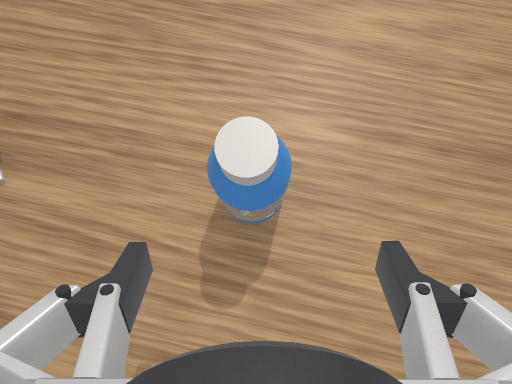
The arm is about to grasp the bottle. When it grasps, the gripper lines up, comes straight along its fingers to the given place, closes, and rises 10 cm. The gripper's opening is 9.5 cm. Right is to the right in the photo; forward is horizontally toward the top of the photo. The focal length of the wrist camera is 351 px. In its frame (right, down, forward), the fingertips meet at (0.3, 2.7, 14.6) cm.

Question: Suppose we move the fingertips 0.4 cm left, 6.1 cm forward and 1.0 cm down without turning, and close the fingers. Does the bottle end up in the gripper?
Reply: Yes.

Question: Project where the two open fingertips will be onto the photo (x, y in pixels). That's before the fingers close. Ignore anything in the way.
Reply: (156, 128) and (355, 126)

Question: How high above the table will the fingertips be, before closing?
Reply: 9.1 cm

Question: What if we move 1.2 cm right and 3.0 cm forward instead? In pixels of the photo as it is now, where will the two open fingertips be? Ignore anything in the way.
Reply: (180, 186) and (400, 184)

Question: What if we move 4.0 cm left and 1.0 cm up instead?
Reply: (38, 256) and (281, 255)

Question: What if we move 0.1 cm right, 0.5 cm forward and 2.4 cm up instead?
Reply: (132, 241) and (402, 240)

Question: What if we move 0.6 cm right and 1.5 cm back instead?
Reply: (161, 292) and (394, 292)
